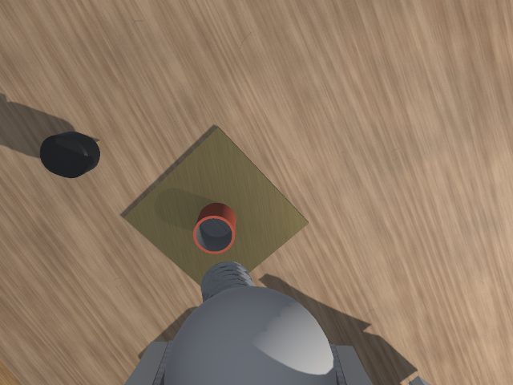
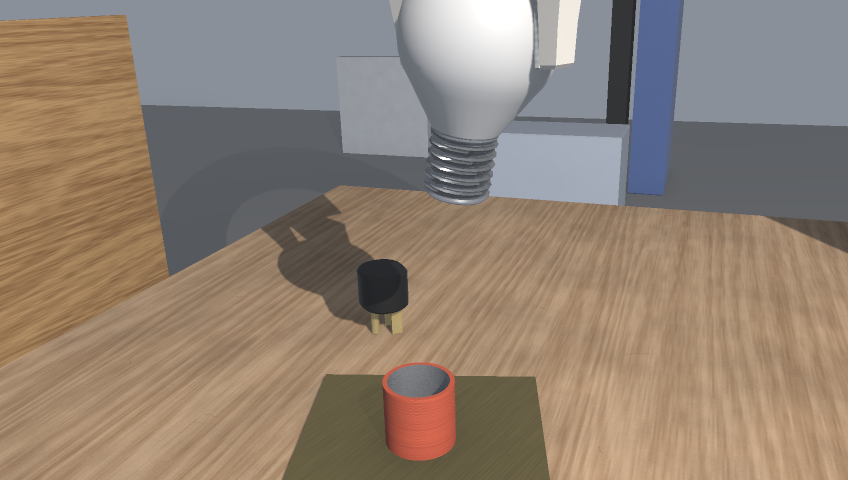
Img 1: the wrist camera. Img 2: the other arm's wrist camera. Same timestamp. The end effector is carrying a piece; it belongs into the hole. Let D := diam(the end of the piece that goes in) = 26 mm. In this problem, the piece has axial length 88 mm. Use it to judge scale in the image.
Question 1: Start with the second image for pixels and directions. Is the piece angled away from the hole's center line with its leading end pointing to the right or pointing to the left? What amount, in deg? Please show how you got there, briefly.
Leading end at (456, 192)
50 mm back along its center line: (475, 62)
If it were straight, that would be at (453, 58)
The difference has a component of 20.6 px to the right
At about 2.81 px/mm, that's 20.6 / 2.81 = 7.3 mm
Its back end leans asin(7.3 / 50) = 8° that way, so its leading end points to the left
Answer: Left, 8°
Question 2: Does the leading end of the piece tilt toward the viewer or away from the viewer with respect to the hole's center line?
Away
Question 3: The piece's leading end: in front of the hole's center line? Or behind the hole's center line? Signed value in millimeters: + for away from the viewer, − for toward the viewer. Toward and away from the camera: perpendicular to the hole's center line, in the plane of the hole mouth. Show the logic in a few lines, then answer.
The second image: leading end at (456, 192), hole at (418, 380)
The first image: leading end at (226, 283), hole at (214, 235)
Let g be the gap along the axis, d the offset away from the second image's camera, and s the offset to the right in the second image
s ≈ 17.3 mm
In the second image it looks 70.1 mm out along the axis: 0.86 g + 0.51 d - 0.02 s = 70.1
In the first image it looks 10.8 mm across the axis (right is positive): -0.86 d + 0.51 s = 10.8
Solving: g = 83.3 mm, d = -2.3 mm
Answer: -2.3
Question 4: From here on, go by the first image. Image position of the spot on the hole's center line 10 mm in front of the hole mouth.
(212, 240)
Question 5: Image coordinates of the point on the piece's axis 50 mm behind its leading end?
(245, 353)
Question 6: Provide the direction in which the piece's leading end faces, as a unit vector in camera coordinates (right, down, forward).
[-0.22, -0.27, 0.94]
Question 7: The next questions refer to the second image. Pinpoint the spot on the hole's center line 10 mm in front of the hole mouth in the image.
(417, 359)
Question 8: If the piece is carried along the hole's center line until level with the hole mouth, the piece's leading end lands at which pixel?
(459, 382)
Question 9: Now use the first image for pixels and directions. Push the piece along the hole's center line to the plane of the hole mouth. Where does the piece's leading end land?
(232, 221)
